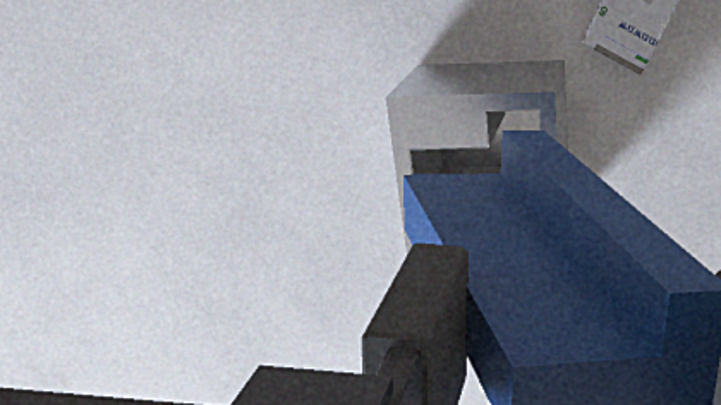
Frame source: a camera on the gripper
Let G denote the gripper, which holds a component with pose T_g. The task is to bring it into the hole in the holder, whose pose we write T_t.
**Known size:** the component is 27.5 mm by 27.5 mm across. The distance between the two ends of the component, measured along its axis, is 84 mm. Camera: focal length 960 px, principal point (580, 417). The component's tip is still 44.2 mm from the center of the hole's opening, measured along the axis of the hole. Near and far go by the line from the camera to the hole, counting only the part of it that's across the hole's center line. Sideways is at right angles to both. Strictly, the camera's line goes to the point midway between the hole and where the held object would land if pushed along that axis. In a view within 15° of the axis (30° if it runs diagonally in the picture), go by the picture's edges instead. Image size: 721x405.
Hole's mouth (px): (477, 178)
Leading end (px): (473, 200)
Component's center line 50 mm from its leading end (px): (542, 295)
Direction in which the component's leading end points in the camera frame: [-0.31, -0.48, 0.82]
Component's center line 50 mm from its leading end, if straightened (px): (428, 300)
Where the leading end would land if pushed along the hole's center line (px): (499, 143)
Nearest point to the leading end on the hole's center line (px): (448, 241)
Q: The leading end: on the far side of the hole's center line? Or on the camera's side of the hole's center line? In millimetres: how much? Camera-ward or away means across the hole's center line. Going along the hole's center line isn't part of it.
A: Camera's side, 10.1 mm
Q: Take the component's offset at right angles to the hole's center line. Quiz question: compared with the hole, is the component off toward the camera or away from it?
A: Toward it
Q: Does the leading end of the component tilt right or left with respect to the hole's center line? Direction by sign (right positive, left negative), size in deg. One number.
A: -18
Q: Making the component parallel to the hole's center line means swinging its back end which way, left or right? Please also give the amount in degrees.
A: Left, 18 degrees
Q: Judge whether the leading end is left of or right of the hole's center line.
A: Right
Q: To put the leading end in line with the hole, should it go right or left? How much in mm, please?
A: Left, 1.2 mm
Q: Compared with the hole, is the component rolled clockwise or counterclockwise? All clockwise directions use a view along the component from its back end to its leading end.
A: Clockwise
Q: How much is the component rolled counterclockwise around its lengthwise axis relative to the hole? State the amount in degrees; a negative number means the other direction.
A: -6
